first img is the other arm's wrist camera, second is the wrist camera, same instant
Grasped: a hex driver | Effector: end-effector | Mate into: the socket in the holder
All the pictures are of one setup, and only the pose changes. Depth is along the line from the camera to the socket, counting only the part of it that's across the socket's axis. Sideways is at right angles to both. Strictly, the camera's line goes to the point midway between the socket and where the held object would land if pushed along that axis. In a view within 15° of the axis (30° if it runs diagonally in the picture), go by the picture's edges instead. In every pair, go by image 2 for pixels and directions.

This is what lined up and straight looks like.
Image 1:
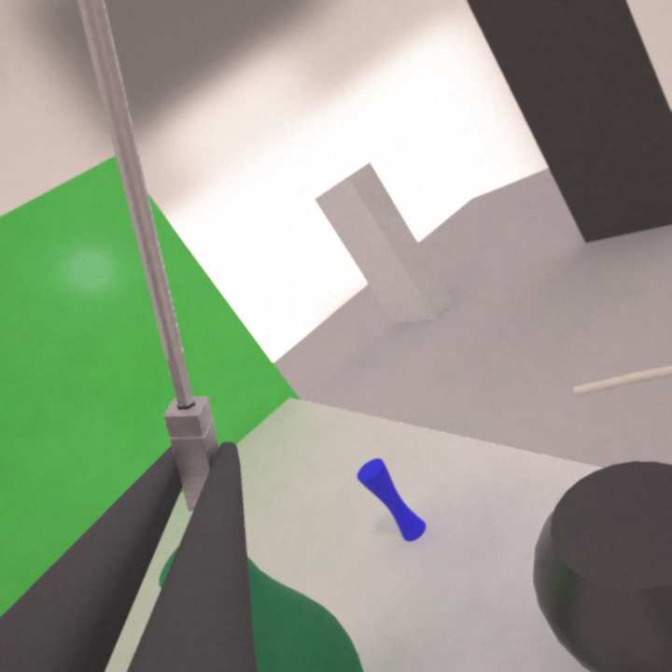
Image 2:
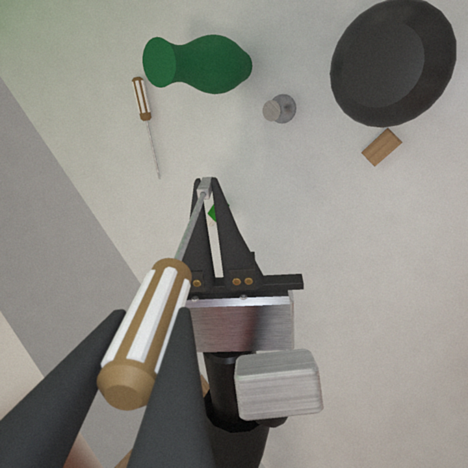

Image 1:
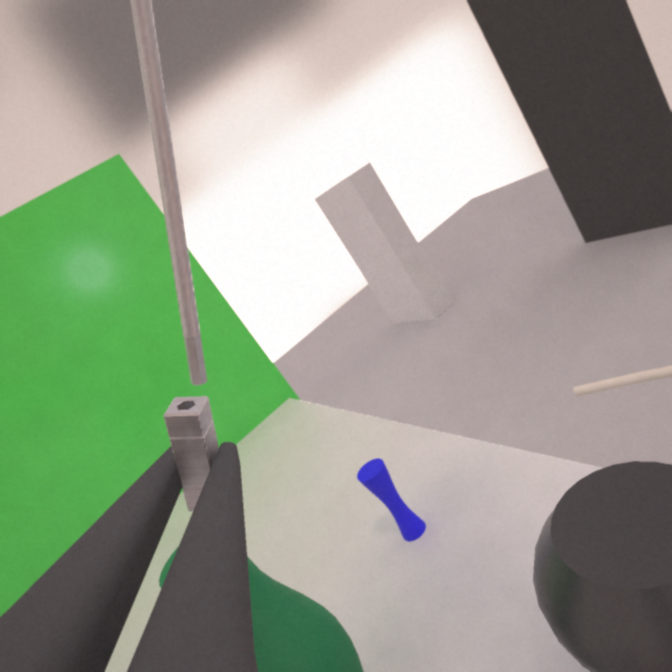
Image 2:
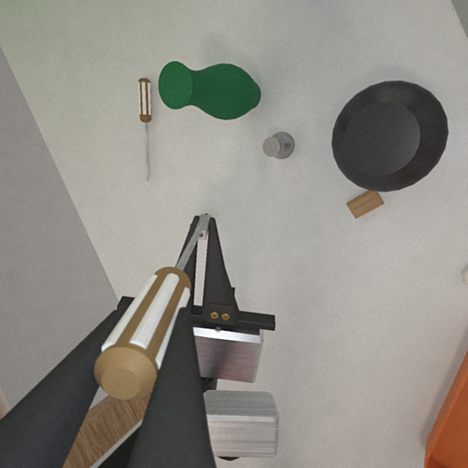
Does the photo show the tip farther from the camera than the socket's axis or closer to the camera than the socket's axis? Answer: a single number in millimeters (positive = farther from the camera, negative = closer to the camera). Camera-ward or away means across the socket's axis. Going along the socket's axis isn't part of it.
-7.3
